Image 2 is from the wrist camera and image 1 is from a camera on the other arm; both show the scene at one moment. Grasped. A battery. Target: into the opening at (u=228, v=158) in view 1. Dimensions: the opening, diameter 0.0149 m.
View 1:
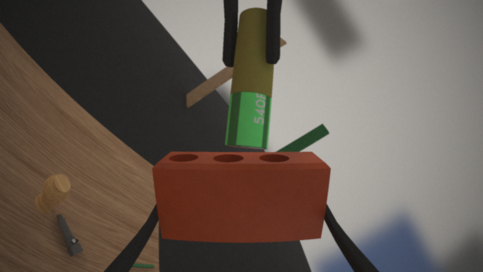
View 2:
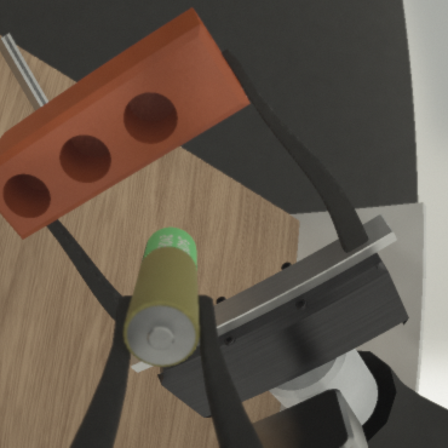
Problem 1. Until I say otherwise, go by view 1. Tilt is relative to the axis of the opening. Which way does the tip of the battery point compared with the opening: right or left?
Left
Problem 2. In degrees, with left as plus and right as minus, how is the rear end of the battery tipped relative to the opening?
-6°
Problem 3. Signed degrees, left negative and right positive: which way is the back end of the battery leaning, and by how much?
+6°
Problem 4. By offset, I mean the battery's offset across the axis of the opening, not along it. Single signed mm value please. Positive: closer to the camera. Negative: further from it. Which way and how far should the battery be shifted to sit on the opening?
-32.3
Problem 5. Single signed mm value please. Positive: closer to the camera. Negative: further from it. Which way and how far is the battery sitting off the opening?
32.3
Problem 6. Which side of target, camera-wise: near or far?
Near.
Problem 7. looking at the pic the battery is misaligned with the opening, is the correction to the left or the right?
to the left
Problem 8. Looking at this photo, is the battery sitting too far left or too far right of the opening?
It's sitting too far right.
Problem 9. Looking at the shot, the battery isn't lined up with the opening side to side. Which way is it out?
Right
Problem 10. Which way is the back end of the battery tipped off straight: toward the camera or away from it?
The back end is tipped away from the camera.
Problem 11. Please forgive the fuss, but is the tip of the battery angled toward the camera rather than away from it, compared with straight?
Yes
